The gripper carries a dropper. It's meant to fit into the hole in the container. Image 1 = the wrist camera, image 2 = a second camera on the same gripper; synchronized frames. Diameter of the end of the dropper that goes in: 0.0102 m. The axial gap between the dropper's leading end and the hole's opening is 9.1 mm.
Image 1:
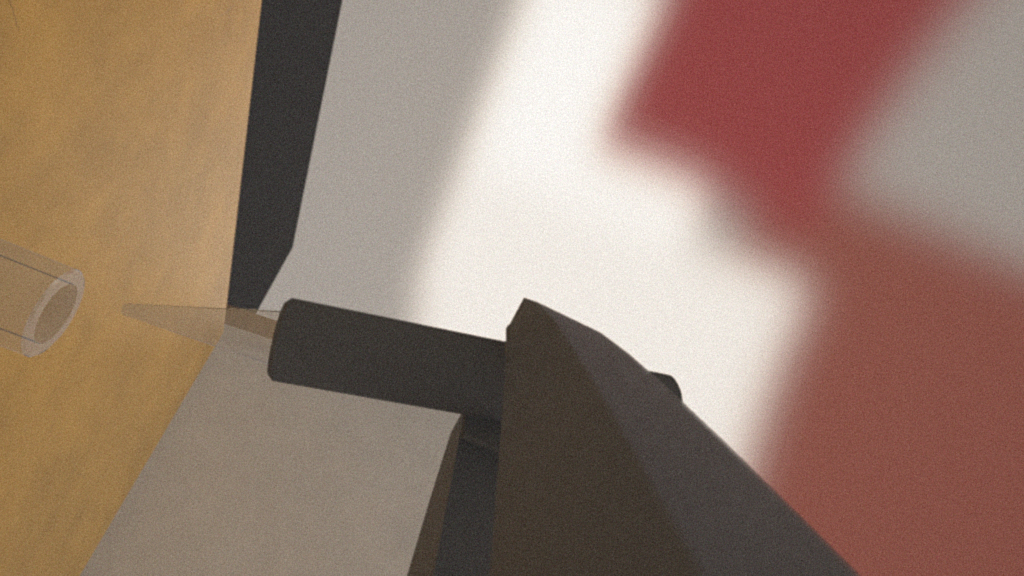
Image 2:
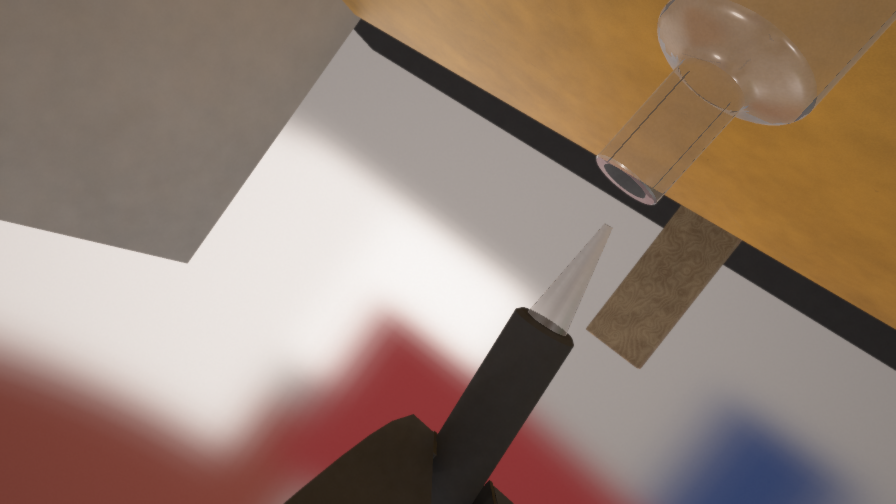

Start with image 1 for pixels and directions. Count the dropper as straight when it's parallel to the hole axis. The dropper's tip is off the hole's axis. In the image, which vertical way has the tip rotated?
Down
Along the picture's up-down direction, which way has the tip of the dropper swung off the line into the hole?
Downward
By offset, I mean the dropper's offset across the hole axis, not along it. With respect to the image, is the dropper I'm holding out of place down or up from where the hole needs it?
up
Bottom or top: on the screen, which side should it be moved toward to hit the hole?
bottom
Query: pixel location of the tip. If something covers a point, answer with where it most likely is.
x=123, y=308
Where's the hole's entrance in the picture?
x=56, y=313
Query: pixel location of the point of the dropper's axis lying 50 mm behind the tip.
x=404, y=362
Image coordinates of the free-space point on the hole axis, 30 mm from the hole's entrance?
x=226, y=380
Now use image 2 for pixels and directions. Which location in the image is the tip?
x=608, y=225
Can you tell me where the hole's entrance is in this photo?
x=624, y=181
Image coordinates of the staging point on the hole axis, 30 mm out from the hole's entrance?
x=532, y=283
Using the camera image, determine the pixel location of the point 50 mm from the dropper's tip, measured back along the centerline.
x=493, y=406
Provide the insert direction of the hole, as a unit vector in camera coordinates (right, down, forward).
[0.66, -0.75, -0.06]
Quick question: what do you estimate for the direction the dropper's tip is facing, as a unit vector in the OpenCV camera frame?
[0.50, -0.85, -0.14]
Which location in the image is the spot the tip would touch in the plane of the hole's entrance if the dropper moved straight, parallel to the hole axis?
x=636, y=195
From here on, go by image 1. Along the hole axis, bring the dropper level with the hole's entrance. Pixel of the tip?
x=70, y=287
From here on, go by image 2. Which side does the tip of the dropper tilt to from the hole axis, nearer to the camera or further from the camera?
Nearer
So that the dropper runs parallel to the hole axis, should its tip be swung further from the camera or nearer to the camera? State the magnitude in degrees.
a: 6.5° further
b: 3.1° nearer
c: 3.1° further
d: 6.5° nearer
a
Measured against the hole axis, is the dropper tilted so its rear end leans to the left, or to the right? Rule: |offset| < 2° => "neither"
Right
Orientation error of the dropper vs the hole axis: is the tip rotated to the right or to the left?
Left
